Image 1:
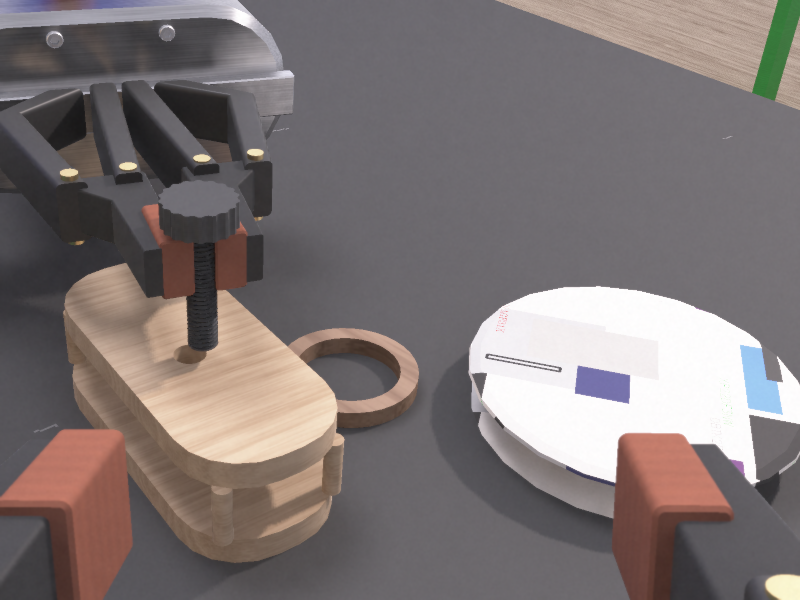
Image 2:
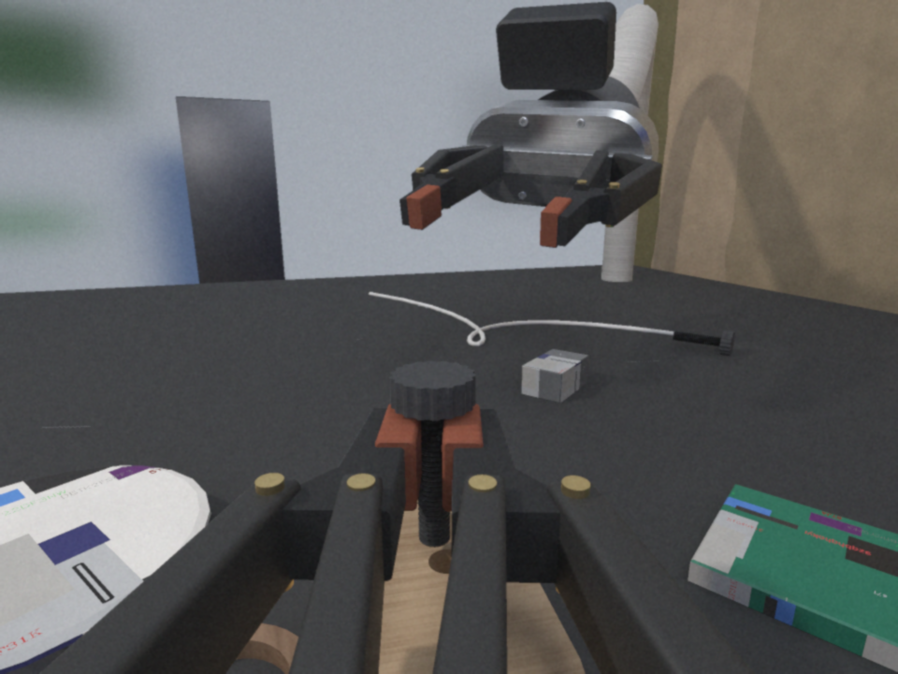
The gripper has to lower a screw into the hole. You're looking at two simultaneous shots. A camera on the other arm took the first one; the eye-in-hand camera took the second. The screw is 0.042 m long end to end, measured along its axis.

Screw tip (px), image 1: (203, 343)
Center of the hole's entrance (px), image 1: (189, 354)
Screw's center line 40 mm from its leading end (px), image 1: (199, 206)
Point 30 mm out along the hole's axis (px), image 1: (186, 255)
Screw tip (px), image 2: (434, 537)
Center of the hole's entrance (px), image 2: (446, 561)
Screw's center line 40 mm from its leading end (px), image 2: (432, 383)
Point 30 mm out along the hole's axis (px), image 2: (445, 448)
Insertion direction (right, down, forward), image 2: [0.00, 0.97, 0.26]
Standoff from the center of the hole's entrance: 4.6 mm
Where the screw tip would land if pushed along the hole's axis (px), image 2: (434, 553)
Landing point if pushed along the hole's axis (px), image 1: (203, 357)
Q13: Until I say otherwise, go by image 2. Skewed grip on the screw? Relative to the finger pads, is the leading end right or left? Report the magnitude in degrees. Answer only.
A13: 0 degrees
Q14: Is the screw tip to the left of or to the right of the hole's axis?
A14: Left
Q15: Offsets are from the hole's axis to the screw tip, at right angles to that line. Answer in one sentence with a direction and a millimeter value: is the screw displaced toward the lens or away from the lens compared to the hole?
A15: It is displaced 2.8 mm away from the lens.
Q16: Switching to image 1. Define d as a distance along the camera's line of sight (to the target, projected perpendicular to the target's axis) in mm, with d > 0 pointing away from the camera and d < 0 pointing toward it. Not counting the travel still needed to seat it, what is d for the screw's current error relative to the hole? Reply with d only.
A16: -1.9
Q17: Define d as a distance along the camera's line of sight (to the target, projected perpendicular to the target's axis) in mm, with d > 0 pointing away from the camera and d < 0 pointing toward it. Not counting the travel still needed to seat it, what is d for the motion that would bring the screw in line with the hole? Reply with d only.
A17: 1.9
